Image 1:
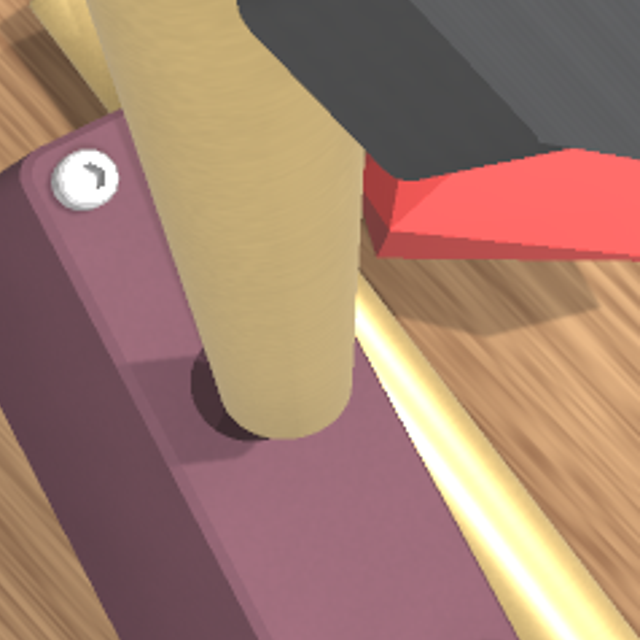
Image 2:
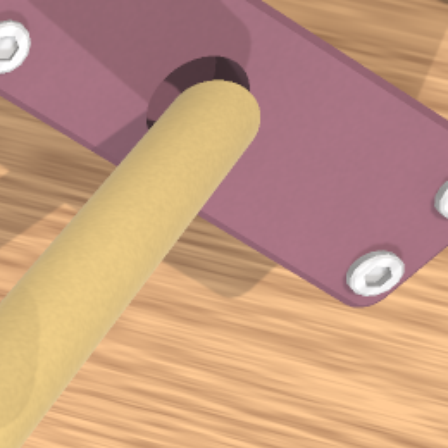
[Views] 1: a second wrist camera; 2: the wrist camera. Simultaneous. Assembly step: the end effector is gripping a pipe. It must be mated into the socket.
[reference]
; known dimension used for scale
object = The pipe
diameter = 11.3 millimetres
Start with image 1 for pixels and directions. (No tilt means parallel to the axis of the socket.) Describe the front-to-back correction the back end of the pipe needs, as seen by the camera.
Leaning away from the camera

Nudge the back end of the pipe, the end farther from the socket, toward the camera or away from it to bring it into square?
Away from it

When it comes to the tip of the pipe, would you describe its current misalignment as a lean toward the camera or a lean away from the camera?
Away

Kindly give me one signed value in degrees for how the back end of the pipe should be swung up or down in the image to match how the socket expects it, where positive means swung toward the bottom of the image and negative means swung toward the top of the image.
+12°

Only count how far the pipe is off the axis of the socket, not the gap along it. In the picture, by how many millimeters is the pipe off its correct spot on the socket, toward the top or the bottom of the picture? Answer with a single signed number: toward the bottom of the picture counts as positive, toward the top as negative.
+0.8 mm
